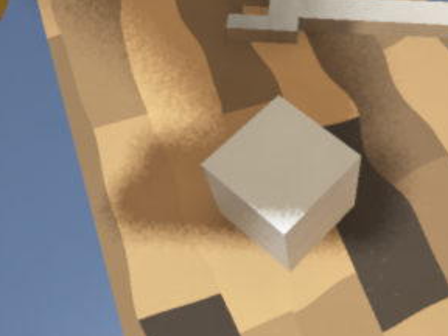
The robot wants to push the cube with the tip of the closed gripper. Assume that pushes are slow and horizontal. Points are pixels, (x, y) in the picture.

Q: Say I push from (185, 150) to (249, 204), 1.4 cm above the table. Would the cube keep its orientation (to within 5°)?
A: No.
